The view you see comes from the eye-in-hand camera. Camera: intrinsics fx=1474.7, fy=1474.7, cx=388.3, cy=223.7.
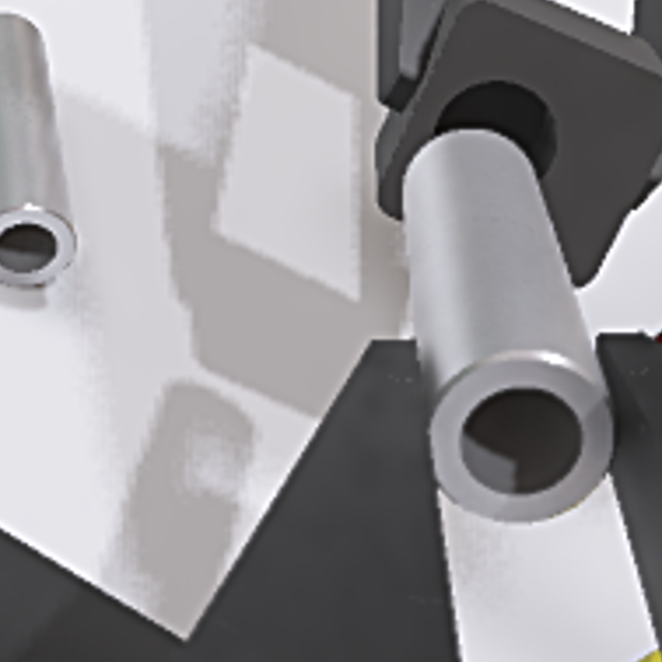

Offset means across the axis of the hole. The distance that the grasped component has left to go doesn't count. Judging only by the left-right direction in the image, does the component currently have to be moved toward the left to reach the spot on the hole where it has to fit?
No
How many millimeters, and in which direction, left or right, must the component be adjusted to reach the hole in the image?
6 mm, right
